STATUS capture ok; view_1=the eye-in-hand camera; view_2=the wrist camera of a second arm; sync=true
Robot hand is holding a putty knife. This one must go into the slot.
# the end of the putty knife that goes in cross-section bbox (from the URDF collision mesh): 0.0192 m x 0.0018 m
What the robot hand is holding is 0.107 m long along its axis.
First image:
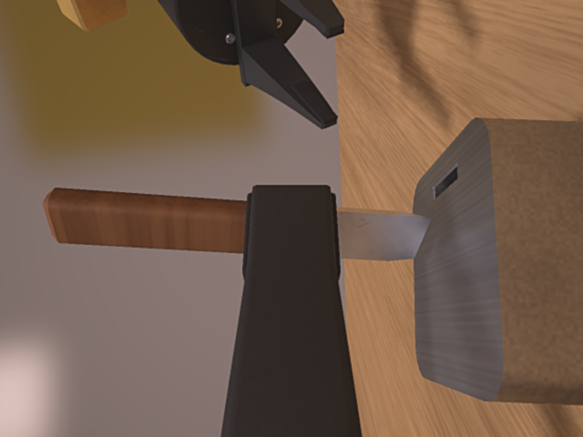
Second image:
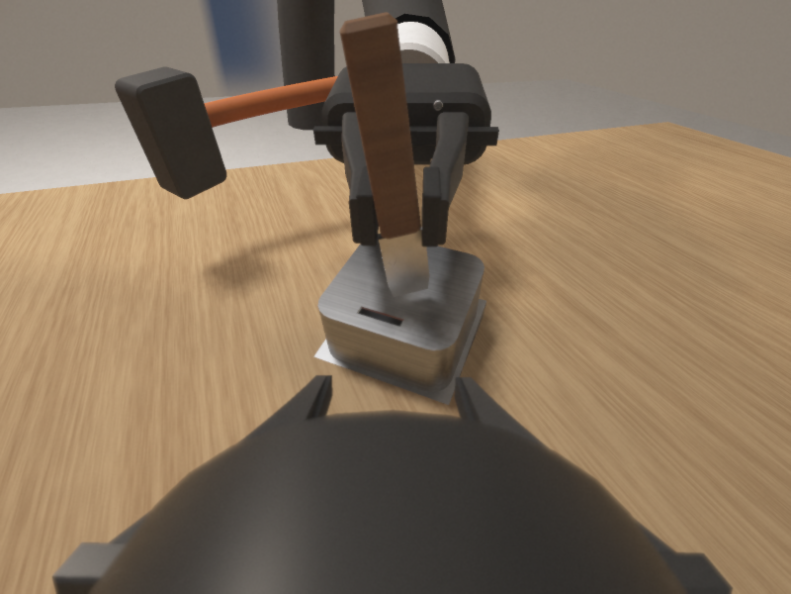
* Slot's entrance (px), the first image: x=444, y=182
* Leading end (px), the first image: x=421, y=239
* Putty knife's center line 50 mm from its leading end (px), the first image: x=257, y=228
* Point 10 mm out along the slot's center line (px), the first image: x=409, y=181
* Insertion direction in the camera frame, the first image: [1.00, 0.04, -0.01]
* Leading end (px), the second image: x=410, y=292
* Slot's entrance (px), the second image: x=380, y=316
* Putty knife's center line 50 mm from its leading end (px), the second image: x=395, y=197
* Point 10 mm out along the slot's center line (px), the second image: x=378, y=301
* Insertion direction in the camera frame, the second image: [0.03, 0.69, 0.72]
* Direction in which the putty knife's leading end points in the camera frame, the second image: [0.15, 0.72, 0.68]
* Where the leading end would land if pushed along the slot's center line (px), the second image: x=410, y=298
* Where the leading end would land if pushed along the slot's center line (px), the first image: x=436, y=239

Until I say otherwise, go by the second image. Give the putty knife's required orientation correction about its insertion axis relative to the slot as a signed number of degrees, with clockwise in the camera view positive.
35°

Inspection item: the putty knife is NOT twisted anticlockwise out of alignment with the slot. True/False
False

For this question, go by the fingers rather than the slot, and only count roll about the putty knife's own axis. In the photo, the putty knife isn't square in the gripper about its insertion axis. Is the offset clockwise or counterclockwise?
Counterclockwise

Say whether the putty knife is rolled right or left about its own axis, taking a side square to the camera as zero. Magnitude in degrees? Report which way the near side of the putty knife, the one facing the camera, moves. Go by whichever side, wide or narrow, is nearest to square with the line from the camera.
Right, 7°

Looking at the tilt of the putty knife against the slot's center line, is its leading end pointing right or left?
Right

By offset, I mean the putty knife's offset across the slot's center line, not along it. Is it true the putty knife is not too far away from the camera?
No

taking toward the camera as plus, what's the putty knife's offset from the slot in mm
-10 mm

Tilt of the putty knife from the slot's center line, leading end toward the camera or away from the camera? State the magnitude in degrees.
Toward, 3°

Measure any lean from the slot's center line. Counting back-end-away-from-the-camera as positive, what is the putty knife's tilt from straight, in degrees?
3 degrees
